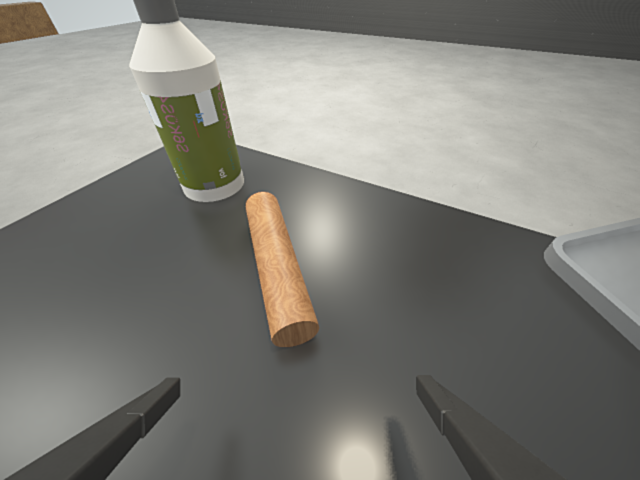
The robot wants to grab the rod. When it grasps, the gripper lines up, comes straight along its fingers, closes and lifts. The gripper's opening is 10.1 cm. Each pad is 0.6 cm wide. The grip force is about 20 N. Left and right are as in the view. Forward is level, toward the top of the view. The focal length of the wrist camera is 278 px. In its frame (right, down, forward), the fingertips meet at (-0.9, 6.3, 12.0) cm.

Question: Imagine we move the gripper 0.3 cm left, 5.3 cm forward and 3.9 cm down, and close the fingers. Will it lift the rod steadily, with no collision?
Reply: Yes.

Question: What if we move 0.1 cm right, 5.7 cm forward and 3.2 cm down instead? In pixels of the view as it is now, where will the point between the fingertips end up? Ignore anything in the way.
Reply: (308, 308)

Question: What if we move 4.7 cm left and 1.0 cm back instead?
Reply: (181, 413)

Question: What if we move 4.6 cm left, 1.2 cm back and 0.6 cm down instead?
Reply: (187, 420)

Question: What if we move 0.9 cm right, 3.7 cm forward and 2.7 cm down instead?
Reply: (319, 333)

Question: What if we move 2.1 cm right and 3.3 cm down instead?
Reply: (343, 406)

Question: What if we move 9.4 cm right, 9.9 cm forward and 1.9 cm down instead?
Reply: (437, 246)

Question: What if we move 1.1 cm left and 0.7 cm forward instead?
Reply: (274, 368)
